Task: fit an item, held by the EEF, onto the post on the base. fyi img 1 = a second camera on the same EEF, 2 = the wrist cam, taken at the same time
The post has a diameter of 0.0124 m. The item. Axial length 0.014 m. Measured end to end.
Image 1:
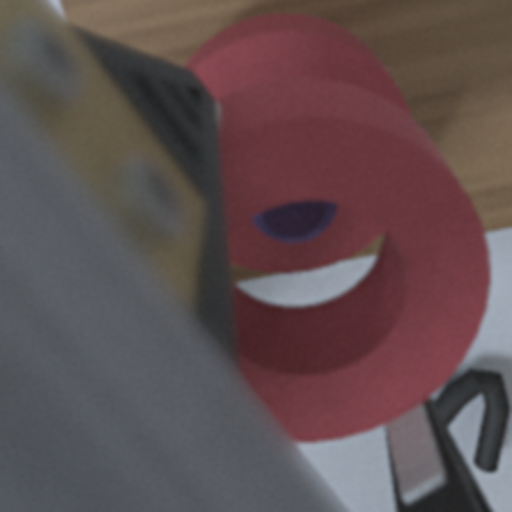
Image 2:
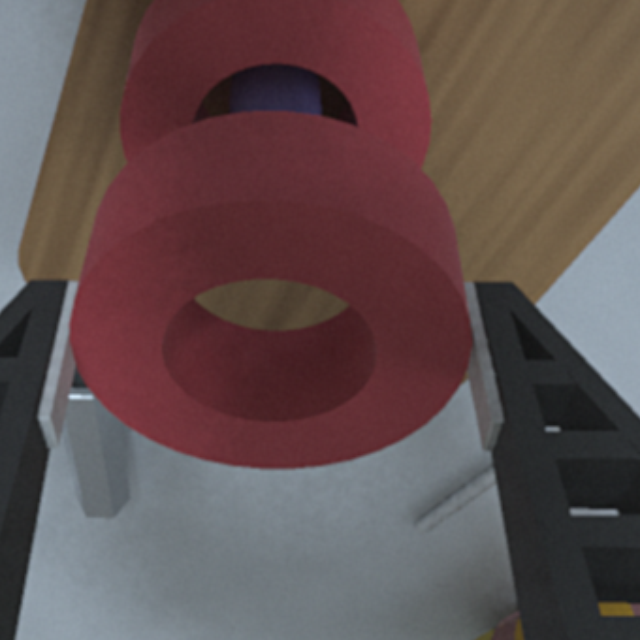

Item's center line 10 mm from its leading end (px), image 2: (270, 329)
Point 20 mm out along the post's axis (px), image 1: (303, 287)
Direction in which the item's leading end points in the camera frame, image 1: [-0.06, -0.27, 0.96]
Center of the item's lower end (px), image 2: (273, 264)
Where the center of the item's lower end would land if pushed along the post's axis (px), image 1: (295, 208)
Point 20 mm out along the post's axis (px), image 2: (275, 354)
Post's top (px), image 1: (293, 207)
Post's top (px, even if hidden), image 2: (275, 227)
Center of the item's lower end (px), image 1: (298, 229)
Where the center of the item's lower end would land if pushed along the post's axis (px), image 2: (273, 228)
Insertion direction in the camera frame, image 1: [-0.03, -0.25, 0.97]
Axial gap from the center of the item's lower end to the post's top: 6.2 mm

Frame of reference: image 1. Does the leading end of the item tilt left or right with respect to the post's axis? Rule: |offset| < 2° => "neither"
neither

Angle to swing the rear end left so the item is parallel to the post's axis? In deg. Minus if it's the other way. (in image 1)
1
